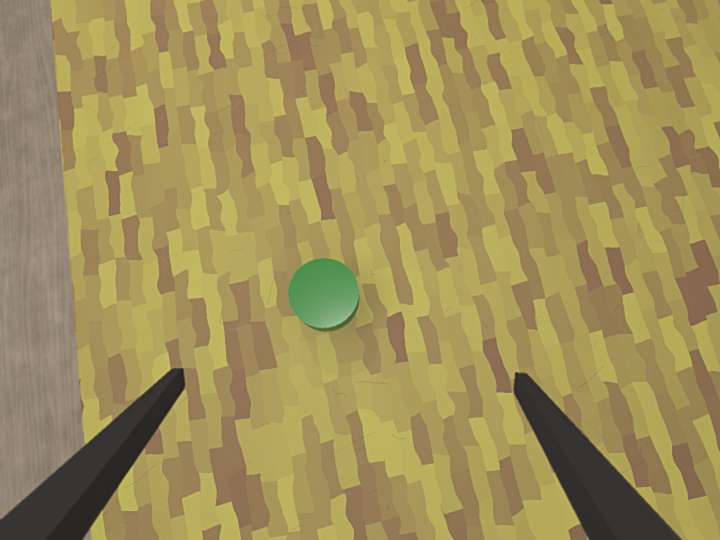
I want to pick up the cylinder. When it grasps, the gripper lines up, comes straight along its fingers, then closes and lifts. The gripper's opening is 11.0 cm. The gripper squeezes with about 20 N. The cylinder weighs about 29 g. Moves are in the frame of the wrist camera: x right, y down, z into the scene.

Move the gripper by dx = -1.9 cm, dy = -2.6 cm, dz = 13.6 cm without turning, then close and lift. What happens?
It's held firmly, and lifts cleanly.

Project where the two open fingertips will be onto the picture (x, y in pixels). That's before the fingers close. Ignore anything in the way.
(233, 286) and (412, 288)

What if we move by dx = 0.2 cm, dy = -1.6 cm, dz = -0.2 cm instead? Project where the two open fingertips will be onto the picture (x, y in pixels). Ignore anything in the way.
(187, 328) and (520, 332)

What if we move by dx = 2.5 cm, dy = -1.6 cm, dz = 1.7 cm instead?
(268, 324) and (566, 327)
